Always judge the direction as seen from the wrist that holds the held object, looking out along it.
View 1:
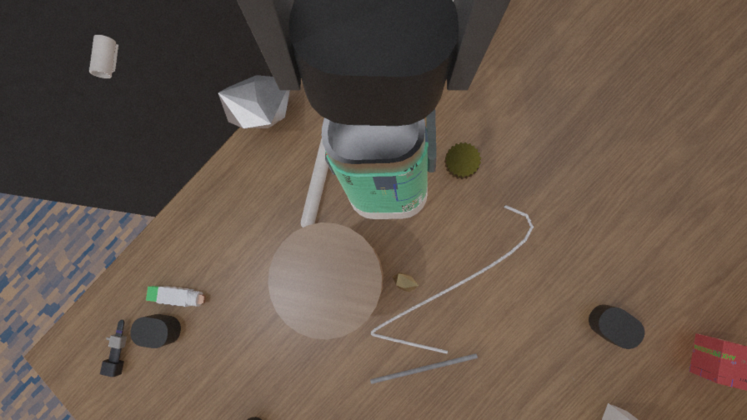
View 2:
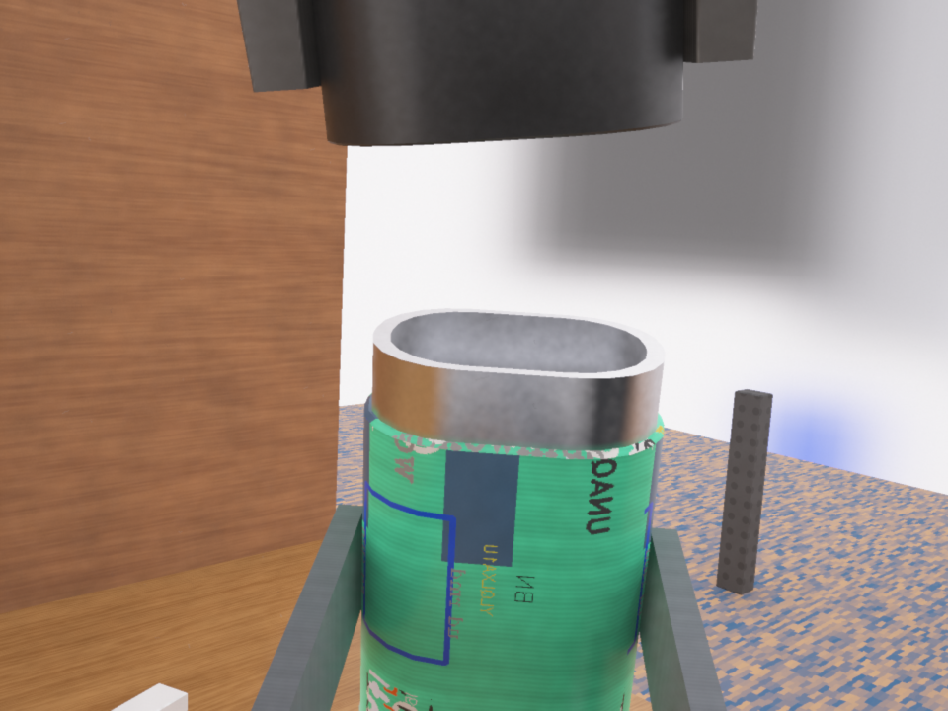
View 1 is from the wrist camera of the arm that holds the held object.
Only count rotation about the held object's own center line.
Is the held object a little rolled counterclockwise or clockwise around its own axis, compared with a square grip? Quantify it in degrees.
Clockwise, 2°
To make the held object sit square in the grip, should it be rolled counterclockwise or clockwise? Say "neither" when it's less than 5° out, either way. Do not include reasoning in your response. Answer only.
neither
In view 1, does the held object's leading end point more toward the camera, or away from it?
Away
